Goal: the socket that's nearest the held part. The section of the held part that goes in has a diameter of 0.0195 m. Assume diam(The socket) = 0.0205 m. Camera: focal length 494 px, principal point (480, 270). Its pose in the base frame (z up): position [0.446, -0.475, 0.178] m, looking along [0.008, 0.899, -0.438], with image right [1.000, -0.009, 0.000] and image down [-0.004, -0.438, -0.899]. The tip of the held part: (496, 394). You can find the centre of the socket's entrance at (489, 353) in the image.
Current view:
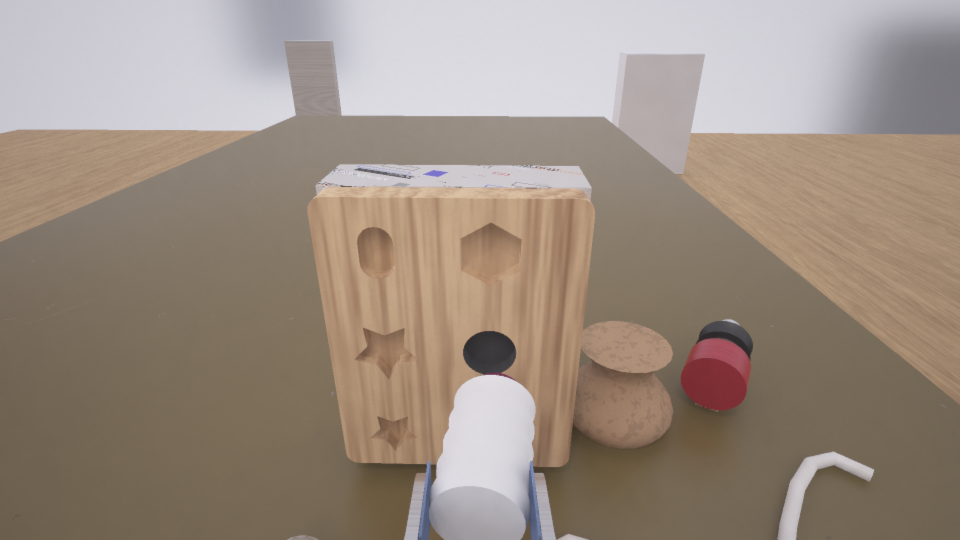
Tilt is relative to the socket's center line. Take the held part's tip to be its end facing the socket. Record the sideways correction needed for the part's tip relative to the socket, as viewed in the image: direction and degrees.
Left, 6°
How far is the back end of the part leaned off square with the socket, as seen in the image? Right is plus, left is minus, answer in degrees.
-6°
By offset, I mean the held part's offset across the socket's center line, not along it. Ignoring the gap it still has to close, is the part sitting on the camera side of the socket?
No
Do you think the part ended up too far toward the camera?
No
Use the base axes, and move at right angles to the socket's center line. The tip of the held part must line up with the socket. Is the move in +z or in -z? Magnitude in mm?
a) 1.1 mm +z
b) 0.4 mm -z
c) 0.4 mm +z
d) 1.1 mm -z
a
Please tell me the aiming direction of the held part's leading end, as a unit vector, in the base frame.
[0.14, 0.99, 0.00]
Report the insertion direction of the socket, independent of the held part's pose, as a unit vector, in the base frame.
[0.04, 1.00, 0.00]
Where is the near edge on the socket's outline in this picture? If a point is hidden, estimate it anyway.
(489, 330)
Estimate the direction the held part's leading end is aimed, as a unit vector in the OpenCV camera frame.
[0.13, -0.44, 0.89]
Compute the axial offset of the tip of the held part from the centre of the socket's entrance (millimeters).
22.2 mm
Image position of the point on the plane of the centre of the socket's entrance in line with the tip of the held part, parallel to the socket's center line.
(496, 355)
